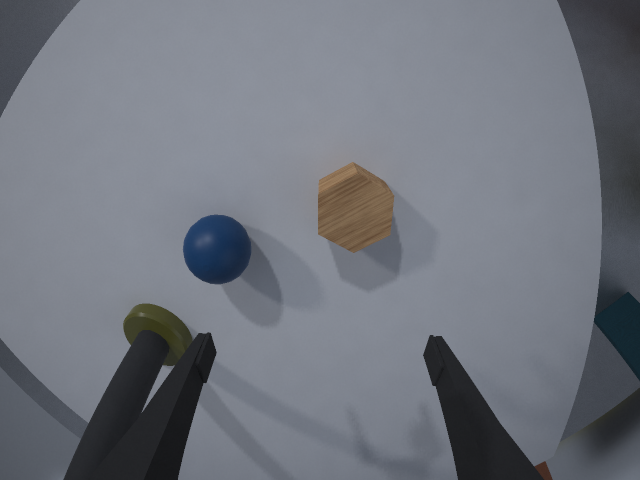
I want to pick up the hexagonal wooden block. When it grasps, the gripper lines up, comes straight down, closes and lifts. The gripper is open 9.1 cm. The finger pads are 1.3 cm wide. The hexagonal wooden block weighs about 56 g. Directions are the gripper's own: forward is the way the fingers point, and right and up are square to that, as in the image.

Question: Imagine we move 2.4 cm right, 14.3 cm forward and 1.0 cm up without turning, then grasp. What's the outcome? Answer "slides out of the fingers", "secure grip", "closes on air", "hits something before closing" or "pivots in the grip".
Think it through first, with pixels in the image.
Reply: Open fingertips: (294, 202) and (405, 204)
Their height above the table: 1.0 cm
Way in: clear.
The fingers overlap it by 2.7 cm from their tips.
Width at the pads: 5.3 cm
Once gripped, the pads press on it head-on.
Weight: about 56 g
Center of mass: (353, 206), 0.2 cm horizontally from the middle of where it's gripped
The pads can hold that.
Answer: secure grip

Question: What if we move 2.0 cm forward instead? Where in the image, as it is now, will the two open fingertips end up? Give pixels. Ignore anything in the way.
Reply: (225, 312) and (415, 314)

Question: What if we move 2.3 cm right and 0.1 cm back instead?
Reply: (265, 348) and (473, 343)
